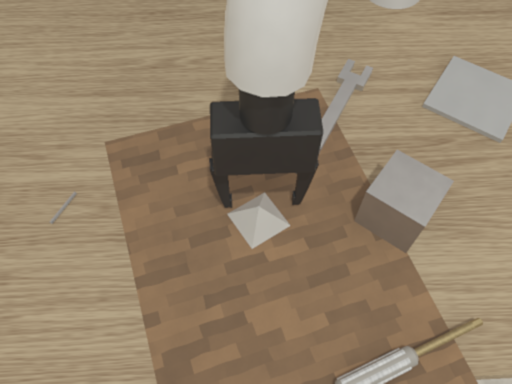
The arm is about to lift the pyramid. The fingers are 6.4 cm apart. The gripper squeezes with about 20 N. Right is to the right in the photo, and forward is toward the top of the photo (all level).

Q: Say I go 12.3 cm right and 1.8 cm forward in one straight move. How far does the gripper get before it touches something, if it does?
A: About 1.3 cm
